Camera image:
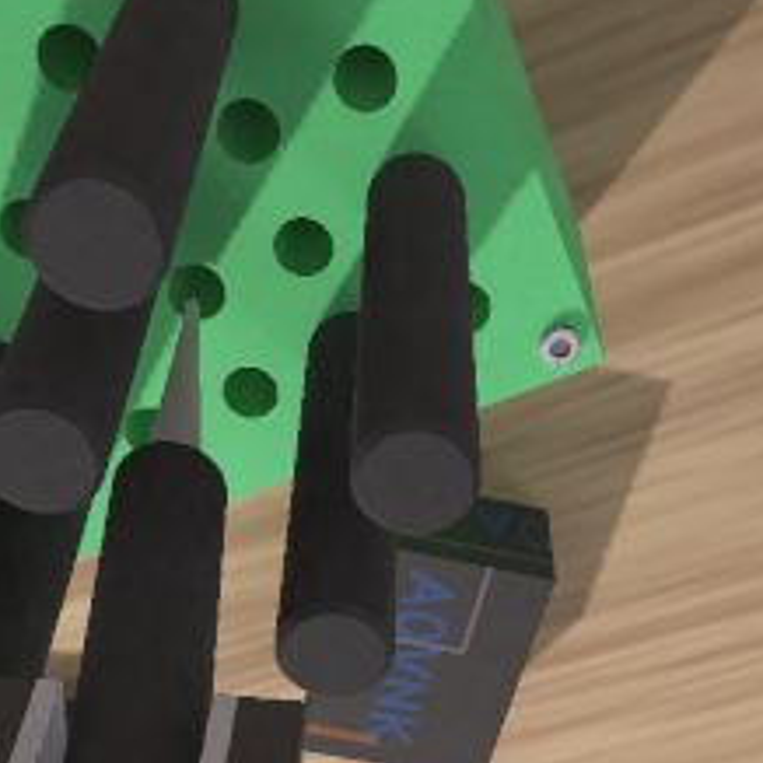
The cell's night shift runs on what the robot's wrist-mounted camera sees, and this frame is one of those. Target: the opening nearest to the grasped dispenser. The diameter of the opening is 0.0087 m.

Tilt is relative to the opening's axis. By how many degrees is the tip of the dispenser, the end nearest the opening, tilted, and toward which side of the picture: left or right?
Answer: 3° to the left
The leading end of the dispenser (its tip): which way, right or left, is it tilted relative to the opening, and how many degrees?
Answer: Left, 3°
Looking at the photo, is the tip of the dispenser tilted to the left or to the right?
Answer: To the left.
